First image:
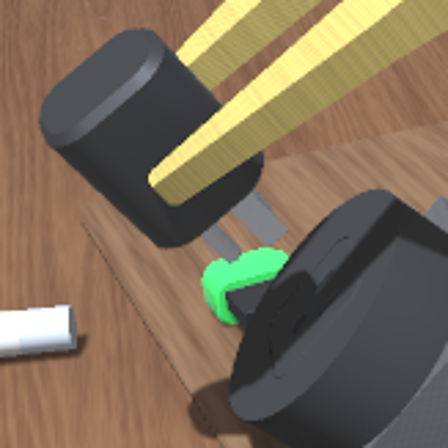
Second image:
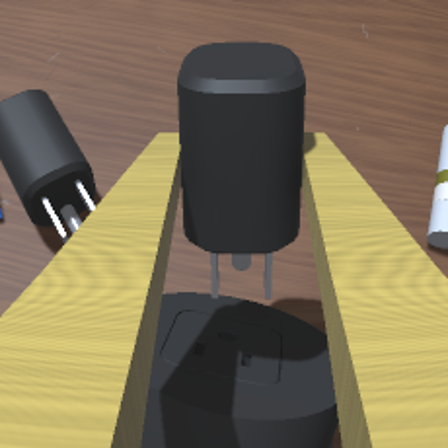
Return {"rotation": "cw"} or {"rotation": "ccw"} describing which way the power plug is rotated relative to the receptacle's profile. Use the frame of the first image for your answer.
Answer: {"rotation": "ccw"}

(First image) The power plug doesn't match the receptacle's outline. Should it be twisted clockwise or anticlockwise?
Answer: clockwise

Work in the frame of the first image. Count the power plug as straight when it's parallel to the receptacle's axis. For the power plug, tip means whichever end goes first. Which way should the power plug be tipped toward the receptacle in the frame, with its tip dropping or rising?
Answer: rising

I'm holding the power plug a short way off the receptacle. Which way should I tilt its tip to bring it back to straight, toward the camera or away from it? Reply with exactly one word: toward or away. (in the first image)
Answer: toward

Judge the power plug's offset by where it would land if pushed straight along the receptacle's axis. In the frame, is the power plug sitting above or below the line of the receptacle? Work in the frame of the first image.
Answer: Above

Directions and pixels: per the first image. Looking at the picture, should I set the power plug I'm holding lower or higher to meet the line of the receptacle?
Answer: lower

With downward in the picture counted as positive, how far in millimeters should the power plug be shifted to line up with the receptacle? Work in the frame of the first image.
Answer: +5.4 mm

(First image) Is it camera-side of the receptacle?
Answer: Yes.

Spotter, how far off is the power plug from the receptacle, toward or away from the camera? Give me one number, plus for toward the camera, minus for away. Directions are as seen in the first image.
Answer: +1.6 mm

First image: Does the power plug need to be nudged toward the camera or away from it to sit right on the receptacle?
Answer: Away from it
